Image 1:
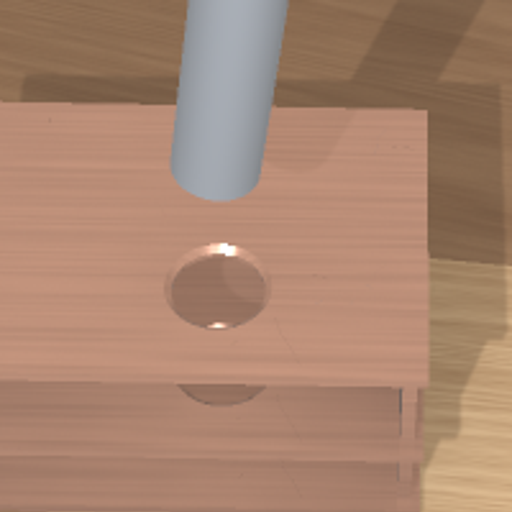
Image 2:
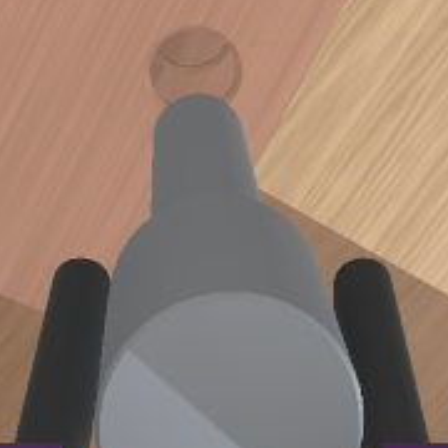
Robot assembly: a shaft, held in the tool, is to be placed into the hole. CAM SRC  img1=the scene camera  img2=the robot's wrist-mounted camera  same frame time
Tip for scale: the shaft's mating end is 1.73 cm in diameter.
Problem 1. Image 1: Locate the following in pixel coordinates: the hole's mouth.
[218, 286]
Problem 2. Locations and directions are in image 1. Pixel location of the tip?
[215, 168]
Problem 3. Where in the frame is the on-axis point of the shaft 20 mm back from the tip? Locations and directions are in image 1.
[226, 88]
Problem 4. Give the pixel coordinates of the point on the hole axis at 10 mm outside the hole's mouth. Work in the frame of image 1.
[216, 254]
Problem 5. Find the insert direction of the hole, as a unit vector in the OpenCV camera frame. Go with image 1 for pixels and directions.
[-0.02, 0.51, 0.86]
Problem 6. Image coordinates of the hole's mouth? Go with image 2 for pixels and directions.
[193, 73]
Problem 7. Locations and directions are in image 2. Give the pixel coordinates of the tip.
[198, 138]
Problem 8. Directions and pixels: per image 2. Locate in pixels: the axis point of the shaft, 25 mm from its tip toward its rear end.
[203, 181]
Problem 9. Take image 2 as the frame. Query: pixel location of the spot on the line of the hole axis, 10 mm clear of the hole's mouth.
[194, 91]
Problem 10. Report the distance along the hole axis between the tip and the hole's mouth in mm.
35 mm
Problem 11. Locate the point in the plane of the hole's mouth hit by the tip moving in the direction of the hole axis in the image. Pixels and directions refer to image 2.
[193, 69]
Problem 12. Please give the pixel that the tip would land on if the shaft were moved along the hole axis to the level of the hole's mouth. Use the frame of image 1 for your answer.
[222, 284]
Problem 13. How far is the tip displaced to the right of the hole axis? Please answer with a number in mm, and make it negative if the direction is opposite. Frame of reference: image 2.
0
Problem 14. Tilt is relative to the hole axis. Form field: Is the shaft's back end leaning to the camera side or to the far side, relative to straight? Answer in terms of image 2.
The back end leans 9° to the camera side.
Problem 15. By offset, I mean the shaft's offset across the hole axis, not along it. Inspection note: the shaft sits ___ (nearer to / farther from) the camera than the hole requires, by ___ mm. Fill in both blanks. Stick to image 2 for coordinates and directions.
Nearer to, 1 mm
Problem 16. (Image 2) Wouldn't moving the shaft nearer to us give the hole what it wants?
No
